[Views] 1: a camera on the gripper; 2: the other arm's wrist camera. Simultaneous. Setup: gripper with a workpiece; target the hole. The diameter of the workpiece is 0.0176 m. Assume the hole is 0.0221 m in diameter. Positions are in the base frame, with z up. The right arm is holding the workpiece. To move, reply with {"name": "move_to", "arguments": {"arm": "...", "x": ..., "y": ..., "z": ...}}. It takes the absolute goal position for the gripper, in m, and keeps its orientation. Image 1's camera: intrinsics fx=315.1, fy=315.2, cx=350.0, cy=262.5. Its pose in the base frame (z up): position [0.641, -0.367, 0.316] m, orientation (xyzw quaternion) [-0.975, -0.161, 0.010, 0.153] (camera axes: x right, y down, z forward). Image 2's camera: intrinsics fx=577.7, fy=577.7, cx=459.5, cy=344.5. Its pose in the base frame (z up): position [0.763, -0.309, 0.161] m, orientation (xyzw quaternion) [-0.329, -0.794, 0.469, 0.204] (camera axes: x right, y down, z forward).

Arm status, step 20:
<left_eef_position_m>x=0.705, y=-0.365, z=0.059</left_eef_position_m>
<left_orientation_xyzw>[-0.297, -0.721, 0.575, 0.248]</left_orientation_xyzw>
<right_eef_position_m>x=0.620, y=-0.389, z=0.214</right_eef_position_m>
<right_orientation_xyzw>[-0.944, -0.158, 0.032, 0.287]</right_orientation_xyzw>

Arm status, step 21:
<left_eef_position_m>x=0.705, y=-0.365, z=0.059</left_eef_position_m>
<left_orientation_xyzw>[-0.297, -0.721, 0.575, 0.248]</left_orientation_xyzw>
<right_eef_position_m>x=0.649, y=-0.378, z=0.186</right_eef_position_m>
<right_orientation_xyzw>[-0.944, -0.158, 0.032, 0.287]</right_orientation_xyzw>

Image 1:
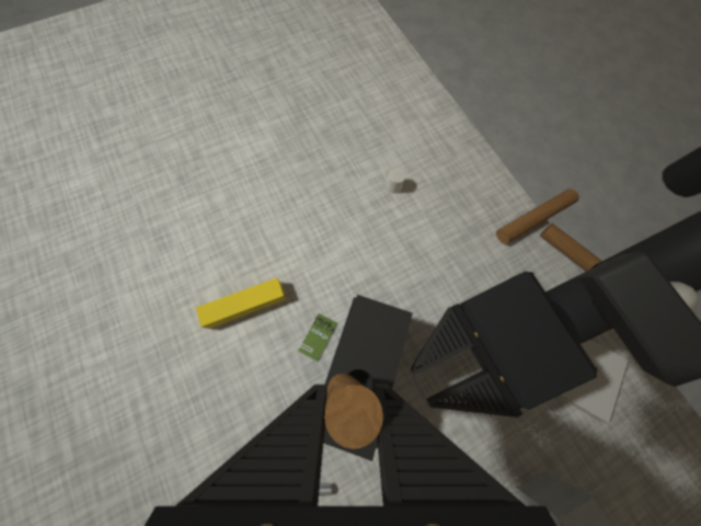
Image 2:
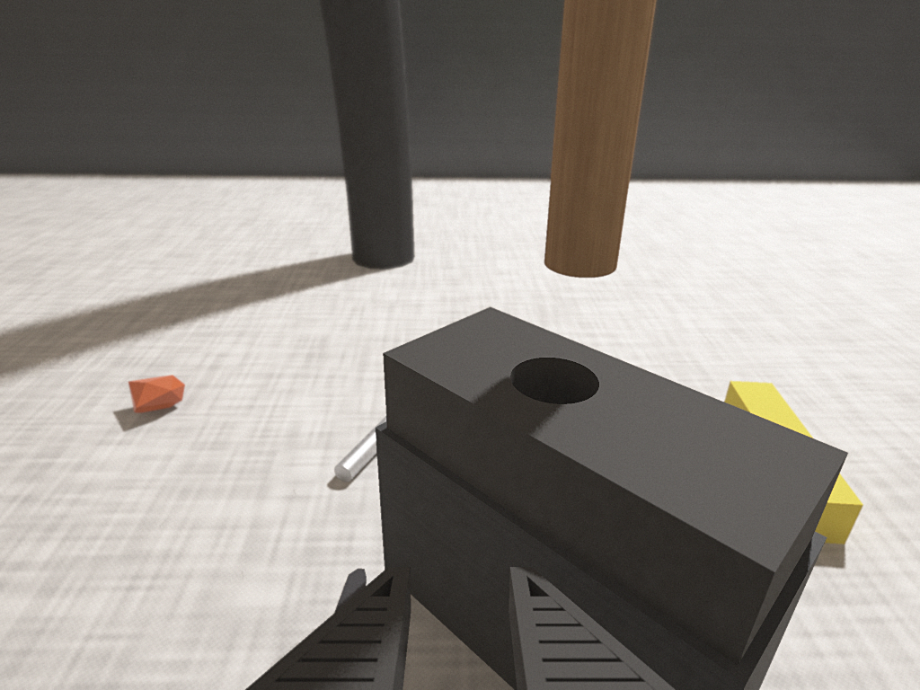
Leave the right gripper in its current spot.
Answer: {"name": "move_to", "arguments": {"arm": "right", "x": 0.649, "y": -0.378, "z": 0.186}}
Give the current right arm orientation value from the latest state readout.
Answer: [-0.944, -0.158, 0.032, 0.287]
